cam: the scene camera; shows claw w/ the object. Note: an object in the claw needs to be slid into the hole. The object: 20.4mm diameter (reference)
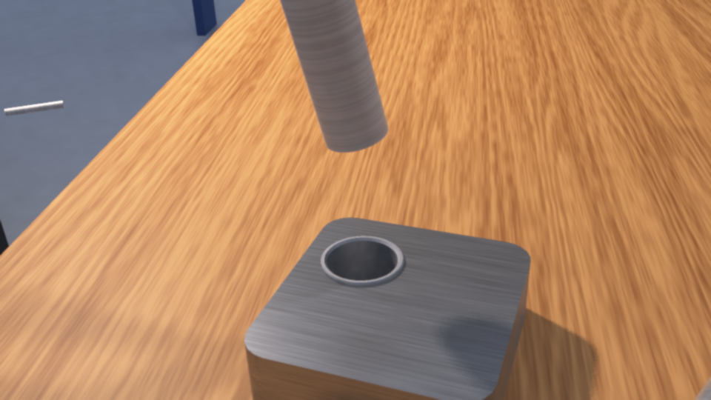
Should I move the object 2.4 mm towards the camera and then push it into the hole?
Not yet. Tilt the object's rear end 12 degrees right and 3 degrees away from the camera, pivoting on its tip. Then make that move, and slide it straight in.
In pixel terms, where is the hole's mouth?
(362, 258)
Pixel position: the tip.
(356, 135)
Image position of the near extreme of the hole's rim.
(363, 279)
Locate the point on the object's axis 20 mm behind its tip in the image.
(340, 77)
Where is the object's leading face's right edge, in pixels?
(388, 127)
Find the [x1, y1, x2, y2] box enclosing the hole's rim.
[326, 238, 397, 279]
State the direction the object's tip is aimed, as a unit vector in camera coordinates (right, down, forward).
[0.25, 0.81, 0.53]
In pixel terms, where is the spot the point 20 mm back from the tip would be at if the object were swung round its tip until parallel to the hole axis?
(354, 74)
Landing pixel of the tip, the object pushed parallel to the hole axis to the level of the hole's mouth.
(361, 254)
